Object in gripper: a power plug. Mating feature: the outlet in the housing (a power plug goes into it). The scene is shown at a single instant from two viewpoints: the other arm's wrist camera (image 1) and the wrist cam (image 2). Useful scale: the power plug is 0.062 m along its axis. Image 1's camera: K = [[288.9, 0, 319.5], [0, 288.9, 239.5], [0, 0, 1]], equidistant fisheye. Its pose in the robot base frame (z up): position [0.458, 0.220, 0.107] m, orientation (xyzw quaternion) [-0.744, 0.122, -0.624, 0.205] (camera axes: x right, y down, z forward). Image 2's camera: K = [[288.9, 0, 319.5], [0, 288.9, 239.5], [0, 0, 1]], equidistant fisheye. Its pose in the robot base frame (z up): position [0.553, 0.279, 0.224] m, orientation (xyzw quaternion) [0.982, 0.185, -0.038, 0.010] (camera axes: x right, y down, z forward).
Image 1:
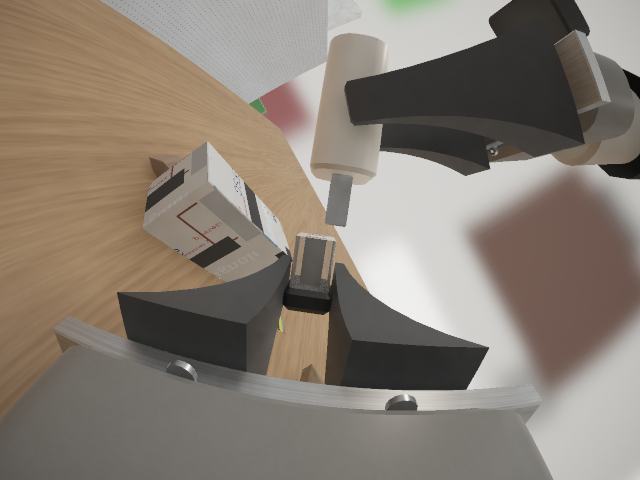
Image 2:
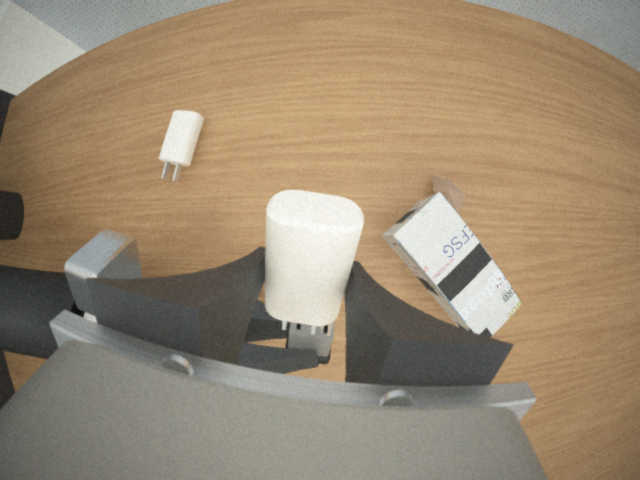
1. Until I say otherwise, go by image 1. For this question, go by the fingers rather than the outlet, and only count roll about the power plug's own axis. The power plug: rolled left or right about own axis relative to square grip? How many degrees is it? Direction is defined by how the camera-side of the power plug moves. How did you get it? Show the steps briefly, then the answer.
Across its tip, its midline runs from [324, 223] to [344, 226]
Square in the fingers, that would run from [324, 223] to [344, 226]
So it's rolled about 0°
Answer: 0°
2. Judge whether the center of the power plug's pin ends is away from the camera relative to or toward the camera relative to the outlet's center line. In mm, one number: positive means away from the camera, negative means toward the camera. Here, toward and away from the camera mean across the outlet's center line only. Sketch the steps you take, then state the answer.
Image 1: tip at [334, 225], outlet at [316, 236]
Image 2: tip at [299, 326], outlet at [312, 325]
Let g be the gap along the axis, d the offset away from image 1's camera, and s the offset to the right in image 1
s ≈ 5.2 mm
In image 1 it looks 4.4 mm out along the axis: 1.0 g + 0.06 d = 4.4
In image 2 it looks -5.8 mm across the axis (right is positive): 1.0 d + 0.05 s = -5.8
Solving: g = 4.8 mm, d = -6.1 mm
Answer: -6.1
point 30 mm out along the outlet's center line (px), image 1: [329, 150]
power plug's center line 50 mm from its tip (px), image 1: [354, 82]
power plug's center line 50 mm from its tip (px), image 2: [311, 237]
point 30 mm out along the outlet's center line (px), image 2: [321, 282]
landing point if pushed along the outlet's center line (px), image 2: [298, 332]
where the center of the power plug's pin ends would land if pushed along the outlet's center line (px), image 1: [332, 239]
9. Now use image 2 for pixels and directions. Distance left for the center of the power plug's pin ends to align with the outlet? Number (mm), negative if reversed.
-6.0
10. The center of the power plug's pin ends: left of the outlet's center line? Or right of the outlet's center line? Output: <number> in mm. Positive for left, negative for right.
6.0
